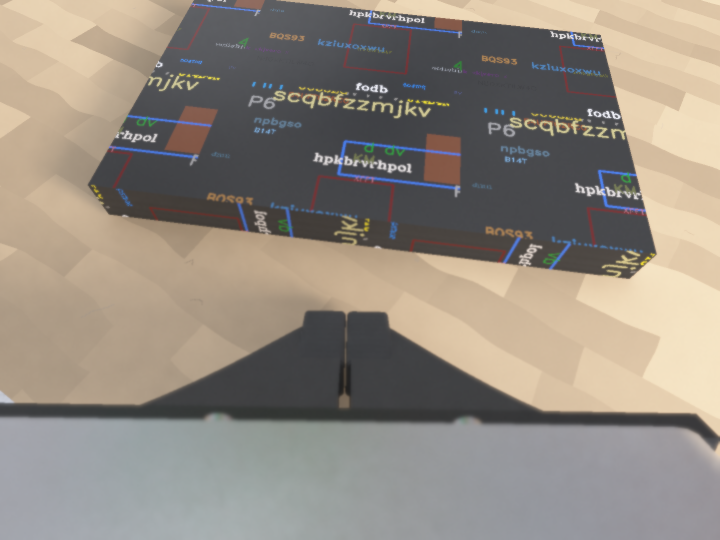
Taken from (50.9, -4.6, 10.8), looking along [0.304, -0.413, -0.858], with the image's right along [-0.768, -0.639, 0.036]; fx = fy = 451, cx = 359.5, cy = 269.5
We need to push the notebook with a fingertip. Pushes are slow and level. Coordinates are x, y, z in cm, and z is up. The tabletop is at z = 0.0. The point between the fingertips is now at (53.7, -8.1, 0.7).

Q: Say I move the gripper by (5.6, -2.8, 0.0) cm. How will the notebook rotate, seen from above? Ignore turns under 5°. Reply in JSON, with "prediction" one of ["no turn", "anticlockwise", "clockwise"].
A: {"prediction": "clockwise"}

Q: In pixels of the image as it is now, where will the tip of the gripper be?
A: (268, 152)
